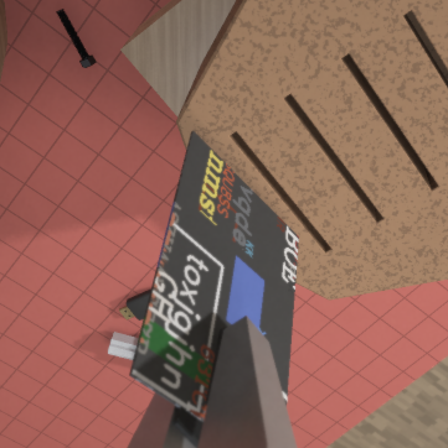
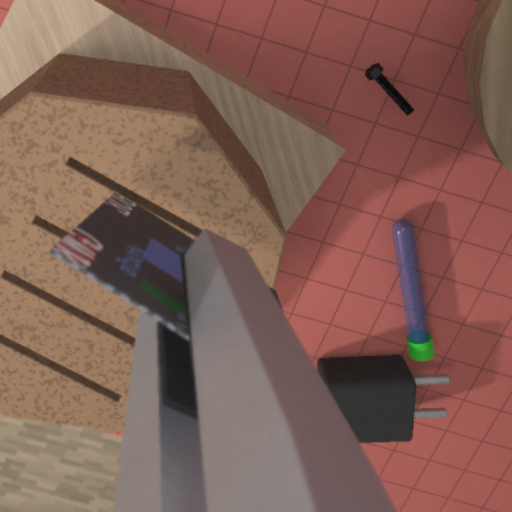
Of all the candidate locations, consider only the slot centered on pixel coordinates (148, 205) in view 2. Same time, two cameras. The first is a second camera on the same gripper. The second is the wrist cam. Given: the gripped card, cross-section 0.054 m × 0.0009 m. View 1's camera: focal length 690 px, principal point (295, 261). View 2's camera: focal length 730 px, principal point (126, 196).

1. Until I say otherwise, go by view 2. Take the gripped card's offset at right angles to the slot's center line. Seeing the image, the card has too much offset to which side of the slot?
The right
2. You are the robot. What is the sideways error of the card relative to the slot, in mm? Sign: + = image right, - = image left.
+13.5 mm
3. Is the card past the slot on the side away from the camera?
Yes
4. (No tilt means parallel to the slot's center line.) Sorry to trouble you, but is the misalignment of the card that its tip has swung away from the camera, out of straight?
Yes
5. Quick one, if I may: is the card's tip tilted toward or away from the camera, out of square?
Away
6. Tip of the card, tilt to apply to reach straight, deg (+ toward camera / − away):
14°
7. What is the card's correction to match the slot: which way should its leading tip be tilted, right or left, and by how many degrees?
Left, 4 degrees
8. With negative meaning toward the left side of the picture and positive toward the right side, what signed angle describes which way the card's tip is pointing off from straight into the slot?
+4°
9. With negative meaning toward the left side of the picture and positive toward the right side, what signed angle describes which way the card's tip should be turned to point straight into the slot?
-4°
